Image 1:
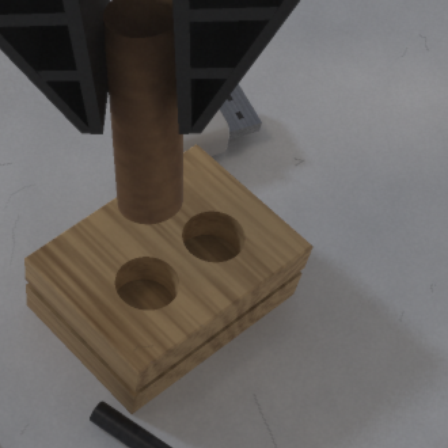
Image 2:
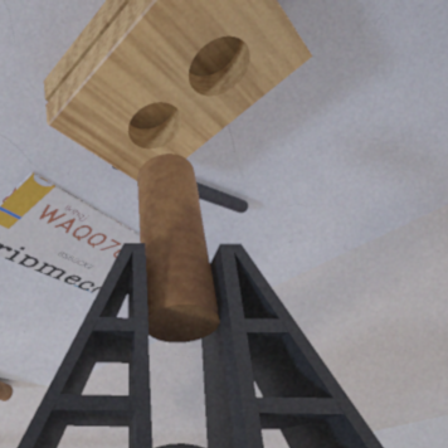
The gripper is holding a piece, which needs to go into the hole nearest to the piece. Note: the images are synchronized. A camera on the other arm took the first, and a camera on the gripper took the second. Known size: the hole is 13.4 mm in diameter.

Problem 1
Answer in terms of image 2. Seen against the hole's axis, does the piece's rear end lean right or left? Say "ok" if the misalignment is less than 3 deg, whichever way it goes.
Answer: Left
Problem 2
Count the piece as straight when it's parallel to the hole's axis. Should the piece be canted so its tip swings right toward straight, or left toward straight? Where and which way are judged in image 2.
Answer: Left
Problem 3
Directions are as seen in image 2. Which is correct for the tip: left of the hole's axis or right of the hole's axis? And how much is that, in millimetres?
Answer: Left, 0.6 mm
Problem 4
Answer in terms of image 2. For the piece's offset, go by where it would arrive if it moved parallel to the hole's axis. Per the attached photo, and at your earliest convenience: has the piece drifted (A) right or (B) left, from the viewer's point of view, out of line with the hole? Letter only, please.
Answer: B
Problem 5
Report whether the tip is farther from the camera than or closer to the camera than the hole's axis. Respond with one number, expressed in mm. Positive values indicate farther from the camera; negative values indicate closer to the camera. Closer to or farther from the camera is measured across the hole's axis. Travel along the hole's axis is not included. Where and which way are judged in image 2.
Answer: -3.7
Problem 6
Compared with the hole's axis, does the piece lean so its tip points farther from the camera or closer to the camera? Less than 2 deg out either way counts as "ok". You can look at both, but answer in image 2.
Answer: Farther
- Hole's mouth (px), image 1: x=147, y=283
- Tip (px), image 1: x=150, y=200
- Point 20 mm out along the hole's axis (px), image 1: x=157, y=218
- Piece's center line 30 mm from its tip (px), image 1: x=144, y=54
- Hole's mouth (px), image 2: x=154, y=126
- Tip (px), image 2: x=165, y=178
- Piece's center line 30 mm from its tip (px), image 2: x=177, y=290
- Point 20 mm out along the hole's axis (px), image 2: x=171, y=186
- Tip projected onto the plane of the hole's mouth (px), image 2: x=149, y=115
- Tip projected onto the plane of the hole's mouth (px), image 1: x=140, y=269
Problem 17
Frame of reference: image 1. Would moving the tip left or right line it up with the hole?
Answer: Right
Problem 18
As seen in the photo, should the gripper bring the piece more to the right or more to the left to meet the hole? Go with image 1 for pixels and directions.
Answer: It should bring it more to the right.
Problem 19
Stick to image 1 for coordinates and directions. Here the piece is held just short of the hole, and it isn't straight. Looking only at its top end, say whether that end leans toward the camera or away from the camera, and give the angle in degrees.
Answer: Away from the camera, 5.2°
